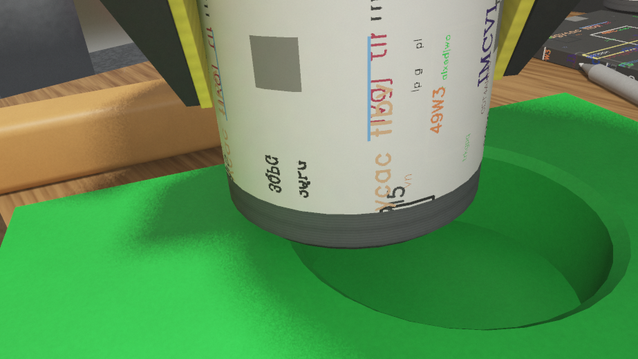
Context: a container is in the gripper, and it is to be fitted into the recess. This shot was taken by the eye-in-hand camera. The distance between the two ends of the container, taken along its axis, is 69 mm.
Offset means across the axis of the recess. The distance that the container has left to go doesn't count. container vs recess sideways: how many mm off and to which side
18.7 mm, left
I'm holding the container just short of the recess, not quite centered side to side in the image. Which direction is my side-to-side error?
Leftward.
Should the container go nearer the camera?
Yes
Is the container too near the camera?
No
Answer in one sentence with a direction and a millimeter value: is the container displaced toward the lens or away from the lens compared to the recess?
It is displaced 6.3 mm away from the lens.
